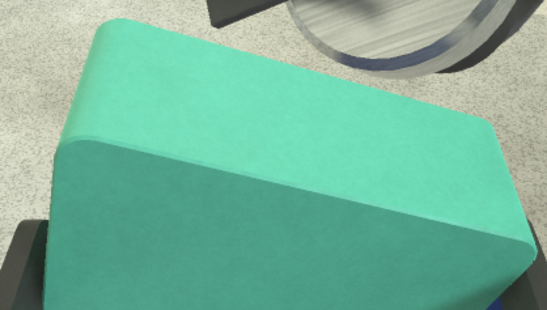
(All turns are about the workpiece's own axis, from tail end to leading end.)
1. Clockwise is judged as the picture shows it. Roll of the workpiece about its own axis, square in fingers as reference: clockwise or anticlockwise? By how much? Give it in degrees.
Clockwise, 18°

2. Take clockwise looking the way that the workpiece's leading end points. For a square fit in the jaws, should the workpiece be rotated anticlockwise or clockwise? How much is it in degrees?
Anticlockwise, 18°

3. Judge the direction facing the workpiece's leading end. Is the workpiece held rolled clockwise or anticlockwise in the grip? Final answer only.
Anticlockwise

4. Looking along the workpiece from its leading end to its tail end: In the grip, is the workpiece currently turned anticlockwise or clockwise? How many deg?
Anticlockwise, 18°
